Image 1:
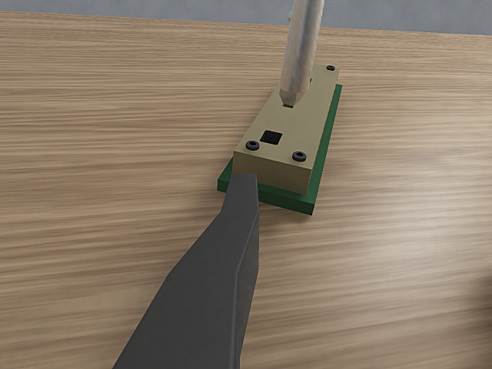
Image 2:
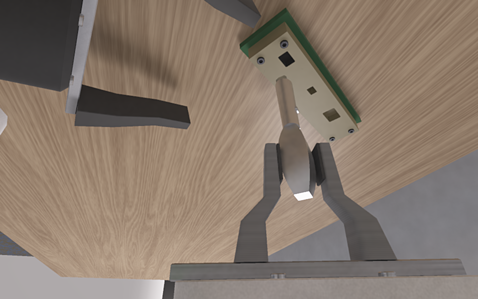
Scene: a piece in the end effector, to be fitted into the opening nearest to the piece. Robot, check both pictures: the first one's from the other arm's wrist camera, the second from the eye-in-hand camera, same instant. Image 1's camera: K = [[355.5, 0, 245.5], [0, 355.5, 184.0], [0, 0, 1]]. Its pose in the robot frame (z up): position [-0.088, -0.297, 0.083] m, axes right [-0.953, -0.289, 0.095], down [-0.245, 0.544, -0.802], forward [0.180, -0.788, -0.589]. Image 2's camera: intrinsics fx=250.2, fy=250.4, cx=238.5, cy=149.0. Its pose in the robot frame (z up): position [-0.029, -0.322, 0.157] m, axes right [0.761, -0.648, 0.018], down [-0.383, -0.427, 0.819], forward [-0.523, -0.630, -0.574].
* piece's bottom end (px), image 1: (291, 102)
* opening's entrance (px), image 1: (271, 137)
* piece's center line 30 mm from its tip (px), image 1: (307, 12)
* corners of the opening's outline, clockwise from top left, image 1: (265, 129), (282, 133), (277, 145), (259, 141)
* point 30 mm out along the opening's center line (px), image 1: (283, 60)
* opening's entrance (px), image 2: (286, 59)
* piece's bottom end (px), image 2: (282, 79)
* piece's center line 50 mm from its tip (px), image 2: (294, 144)
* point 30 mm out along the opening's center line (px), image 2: (293, 91)
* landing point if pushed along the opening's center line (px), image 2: (279, 64)
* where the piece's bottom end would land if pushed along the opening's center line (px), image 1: (284, 140)
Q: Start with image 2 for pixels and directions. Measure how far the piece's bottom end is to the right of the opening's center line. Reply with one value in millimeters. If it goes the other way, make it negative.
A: -5
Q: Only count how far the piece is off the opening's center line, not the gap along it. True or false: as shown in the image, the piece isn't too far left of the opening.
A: False
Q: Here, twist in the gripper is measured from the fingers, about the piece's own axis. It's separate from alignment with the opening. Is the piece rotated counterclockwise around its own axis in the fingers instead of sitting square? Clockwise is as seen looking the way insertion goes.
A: yes
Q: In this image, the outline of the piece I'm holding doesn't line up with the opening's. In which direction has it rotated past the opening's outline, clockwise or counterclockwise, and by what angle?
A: Clockwise, 13°.
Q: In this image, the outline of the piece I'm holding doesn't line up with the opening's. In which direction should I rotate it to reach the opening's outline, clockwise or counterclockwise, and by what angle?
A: Counterclockwise, 13°.
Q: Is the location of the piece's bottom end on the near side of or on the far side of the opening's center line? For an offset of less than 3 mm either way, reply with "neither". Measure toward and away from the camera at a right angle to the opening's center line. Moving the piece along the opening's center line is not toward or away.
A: neither
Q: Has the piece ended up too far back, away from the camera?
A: Yes
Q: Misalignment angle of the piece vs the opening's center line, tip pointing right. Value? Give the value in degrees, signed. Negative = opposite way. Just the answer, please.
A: 0
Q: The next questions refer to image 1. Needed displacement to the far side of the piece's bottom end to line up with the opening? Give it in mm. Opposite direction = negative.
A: 1
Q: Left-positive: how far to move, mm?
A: 5 mm
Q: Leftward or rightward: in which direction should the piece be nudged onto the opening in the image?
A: Leftward
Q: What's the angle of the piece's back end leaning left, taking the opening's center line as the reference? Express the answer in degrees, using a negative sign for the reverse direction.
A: 0
